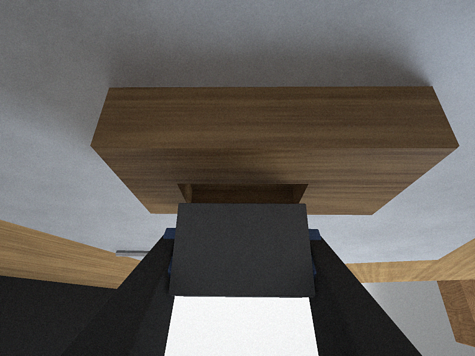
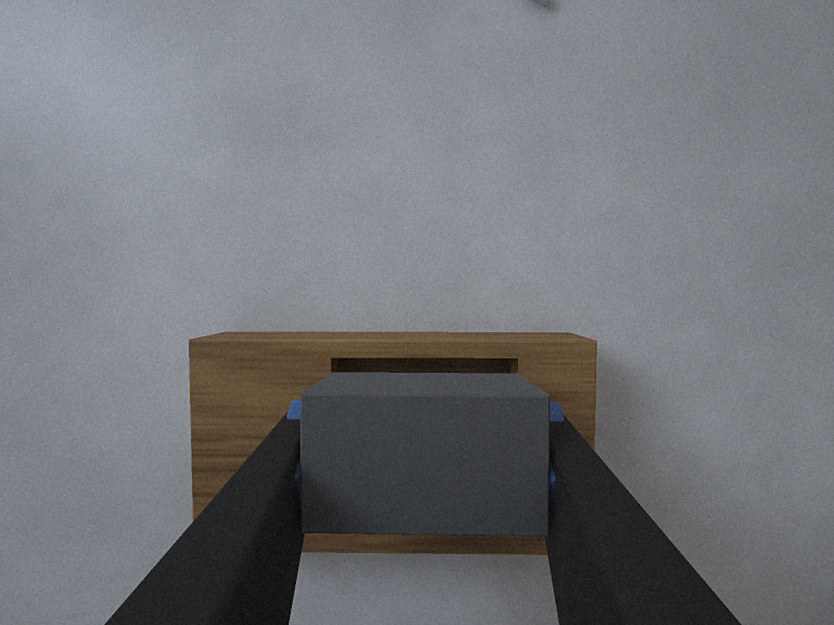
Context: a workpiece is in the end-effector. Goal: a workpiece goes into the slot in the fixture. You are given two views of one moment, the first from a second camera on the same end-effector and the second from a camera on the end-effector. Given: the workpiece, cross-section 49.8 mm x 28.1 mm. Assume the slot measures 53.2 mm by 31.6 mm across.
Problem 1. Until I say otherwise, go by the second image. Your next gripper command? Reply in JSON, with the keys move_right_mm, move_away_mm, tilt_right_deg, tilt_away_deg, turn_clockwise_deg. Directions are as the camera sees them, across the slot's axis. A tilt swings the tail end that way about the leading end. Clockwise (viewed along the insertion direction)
{"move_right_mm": -0.2, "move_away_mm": -1.3, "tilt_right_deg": 0, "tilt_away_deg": 3, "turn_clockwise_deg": 0}
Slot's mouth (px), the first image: [242, 199]
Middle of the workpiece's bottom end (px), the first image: [241, 213]
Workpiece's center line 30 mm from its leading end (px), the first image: [241, 287]
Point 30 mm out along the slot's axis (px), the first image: [242, 267]
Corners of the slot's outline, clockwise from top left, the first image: [176, 183], [308, 183], [294, 211], [190, 210]
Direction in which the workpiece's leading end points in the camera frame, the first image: [0.01, -0.91, 0.42]
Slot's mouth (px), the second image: [424, 412]
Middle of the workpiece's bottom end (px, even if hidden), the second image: [424, 424]
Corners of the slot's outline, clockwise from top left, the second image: [331, 357], [518, 358], [516, 467], [332, 466]
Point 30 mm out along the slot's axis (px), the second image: [423, 448]
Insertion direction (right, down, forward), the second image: [0.02, -0.05, 1.00]
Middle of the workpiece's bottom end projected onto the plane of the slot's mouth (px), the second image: [424, 417]
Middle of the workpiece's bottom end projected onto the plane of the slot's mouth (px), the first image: [241, 197]
